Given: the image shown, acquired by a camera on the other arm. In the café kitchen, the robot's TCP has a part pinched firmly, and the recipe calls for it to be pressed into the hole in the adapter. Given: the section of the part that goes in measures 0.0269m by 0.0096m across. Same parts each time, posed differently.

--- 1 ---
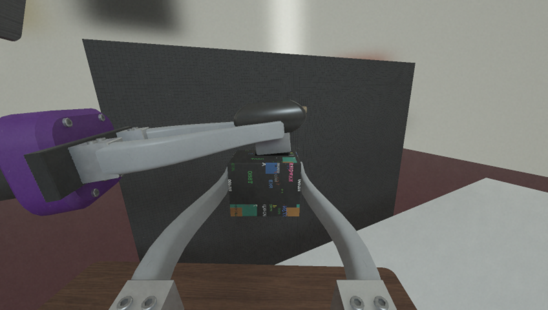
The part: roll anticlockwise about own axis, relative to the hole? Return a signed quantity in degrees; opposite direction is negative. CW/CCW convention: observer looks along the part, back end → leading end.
0
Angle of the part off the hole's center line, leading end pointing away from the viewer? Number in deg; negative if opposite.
1
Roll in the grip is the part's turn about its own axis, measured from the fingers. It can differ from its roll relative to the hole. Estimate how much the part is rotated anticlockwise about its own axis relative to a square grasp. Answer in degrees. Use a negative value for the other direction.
-15
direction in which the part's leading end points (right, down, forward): [0.10, 0.95, 0.29]

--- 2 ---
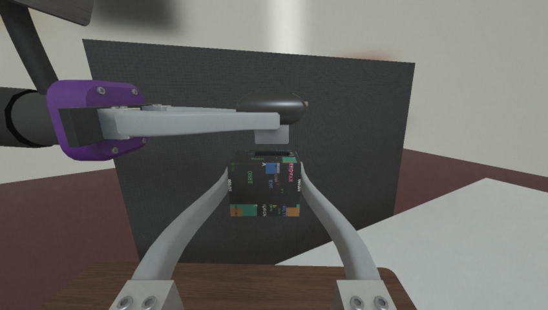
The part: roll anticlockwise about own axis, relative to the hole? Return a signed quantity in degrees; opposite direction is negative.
0
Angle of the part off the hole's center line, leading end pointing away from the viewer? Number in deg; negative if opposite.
0
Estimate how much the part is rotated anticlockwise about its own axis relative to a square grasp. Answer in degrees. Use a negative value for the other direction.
0
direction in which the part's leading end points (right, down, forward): [0.00, 0.96, 0.28]

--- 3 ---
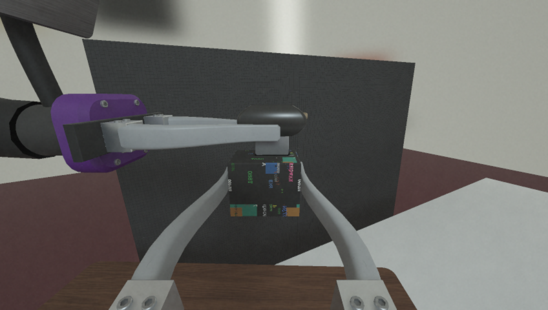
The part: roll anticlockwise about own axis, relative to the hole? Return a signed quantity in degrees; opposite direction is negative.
0
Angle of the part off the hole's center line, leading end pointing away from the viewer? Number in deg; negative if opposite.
0
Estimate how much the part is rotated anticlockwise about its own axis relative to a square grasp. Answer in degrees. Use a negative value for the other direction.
0
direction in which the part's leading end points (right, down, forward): [0.00, 0.96, 0.28]

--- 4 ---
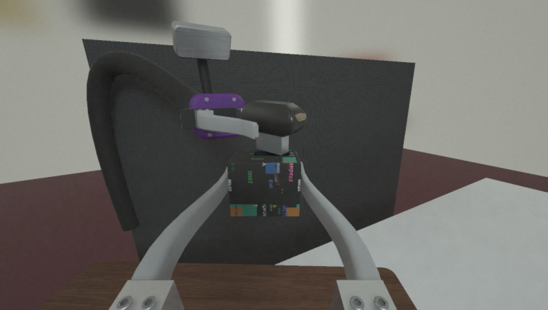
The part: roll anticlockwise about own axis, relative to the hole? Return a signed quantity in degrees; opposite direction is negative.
-39
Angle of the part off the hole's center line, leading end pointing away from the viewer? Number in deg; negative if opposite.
5
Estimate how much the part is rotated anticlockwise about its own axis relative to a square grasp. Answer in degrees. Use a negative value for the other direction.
19
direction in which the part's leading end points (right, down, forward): [0.00, 0.93, 0.36]

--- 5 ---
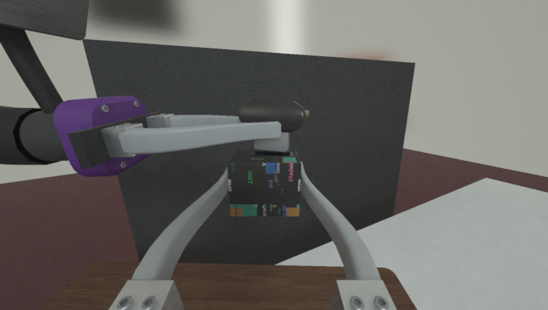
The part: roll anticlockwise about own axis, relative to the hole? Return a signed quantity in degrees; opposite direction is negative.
-14
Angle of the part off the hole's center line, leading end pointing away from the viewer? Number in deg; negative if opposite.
-4
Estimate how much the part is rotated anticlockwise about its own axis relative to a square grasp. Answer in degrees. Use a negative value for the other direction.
-15
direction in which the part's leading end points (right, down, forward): [-0.05, 0.98, 0.20]

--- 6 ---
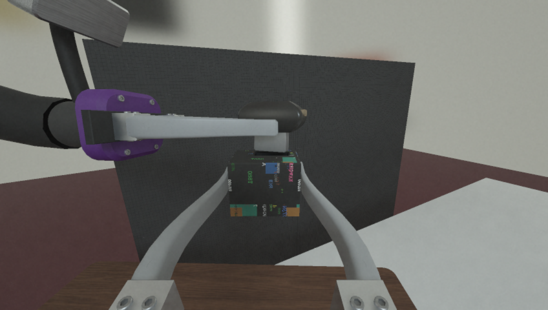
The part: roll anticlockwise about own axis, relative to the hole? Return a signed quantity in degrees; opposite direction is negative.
-20
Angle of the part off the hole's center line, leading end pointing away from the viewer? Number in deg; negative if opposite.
-6
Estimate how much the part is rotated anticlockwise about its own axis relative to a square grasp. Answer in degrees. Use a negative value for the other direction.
-14
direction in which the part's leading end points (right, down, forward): [-0.01, 0.99, 0.17]

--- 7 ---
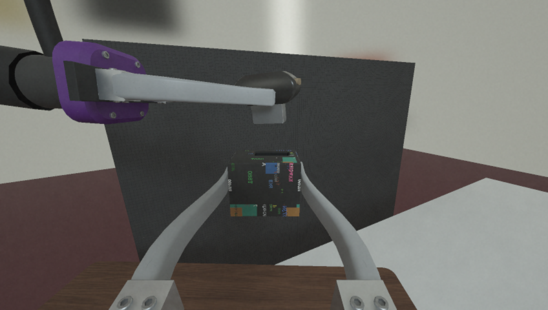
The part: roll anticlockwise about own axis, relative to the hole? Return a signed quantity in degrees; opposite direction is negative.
-19
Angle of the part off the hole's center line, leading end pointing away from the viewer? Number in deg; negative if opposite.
3
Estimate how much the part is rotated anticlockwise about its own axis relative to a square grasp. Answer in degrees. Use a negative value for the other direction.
-20
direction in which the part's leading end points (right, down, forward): [0.09, 0.94, 0.33]
